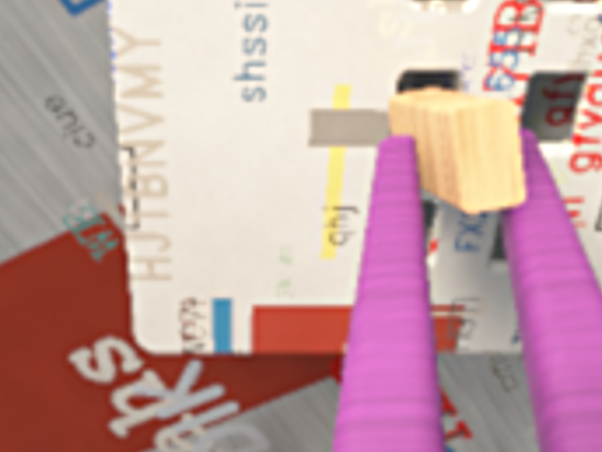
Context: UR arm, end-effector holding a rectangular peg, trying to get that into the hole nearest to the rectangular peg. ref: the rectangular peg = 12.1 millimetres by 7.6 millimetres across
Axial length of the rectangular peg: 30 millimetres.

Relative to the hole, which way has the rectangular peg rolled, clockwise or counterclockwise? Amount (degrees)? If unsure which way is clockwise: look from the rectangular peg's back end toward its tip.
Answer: Counterclockwise, 9°
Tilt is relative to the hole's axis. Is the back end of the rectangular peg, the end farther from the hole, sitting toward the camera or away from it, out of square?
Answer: Toward the camera
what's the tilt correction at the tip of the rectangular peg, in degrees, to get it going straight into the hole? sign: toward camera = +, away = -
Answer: +24°
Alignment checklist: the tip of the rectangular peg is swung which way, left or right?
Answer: left
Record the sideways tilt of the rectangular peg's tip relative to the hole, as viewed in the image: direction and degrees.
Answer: Left, 14°
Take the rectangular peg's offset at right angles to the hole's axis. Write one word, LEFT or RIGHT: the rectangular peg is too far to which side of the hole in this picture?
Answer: LEFT
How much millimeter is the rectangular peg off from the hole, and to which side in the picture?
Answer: 2.2 mm to the left
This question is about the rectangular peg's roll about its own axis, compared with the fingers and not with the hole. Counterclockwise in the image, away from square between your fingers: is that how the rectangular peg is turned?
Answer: Yes
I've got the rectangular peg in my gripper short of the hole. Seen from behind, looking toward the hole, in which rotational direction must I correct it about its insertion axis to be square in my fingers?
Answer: Clockwise
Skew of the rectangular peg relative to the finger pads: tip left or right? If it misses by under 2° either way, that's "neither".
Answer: Left
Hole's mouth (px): (426, 112)
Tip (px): (417, 133)
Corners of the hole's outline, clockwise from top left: (402, 71), (463, 72), (449, 150), (392, 150)
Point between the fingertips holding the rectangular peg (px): (453, 150)
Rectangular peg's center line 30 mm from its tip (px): (488, 157)
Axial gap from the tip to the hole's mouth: 4.4 mm
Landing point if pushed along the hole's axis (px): (412, 118)
